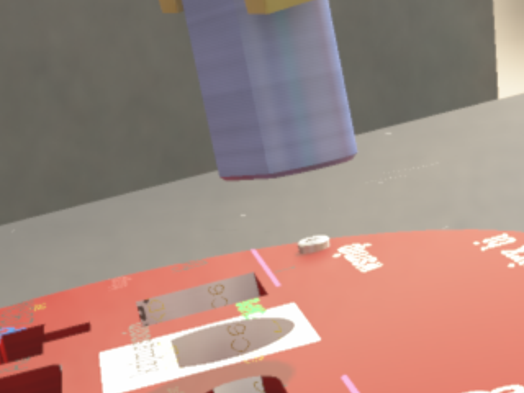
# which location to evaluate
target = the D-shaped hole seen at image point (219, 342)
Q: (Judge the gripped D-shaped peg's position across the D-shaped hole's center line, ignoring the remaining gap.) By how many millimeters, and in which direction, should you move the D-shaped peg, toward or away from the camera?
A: 2.0 mm away from the camera
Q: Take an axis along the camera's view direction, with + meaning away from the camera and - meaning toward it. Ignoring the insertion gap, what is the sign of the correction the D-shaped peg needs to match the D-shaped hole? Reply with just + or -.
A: +
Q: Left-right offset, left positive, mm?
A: -13.2 mm
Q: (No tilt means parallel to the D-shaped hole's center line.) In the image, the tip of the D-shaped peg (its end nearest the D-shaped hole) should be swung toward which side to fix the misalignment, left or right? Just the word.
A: right
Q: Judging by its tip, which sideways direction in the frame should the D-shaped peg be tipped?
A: Right
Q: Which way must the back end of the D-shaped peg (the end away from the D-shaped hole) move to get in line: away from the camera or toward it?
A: Toward it
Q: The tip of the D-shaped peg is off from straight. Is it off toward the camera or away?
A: toward
